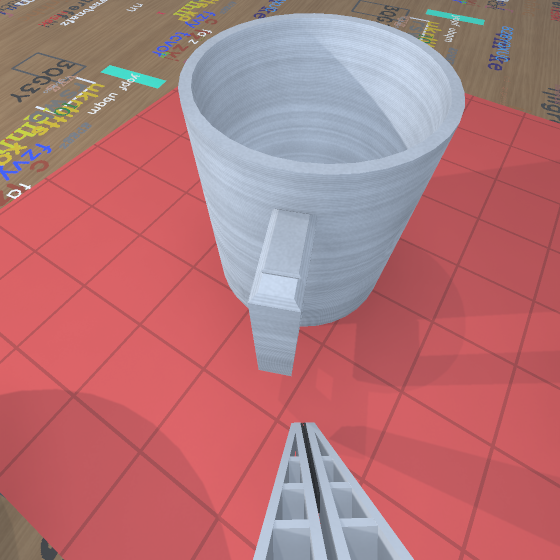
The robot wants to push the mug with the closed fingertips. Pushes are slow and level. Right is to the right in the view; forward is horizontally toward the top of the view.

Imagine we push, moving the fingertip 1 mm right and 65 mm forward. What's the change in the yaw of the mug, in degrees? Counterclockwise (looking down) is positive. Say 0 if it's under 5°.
0

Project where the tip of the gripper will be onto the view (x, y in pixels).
[299, 275]

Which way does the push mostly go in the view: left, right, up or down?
up

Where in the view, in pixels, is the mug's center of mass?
[304, 213]

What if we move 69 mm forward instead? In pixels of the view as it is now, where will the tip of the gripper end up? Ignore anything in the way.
[297, 269]
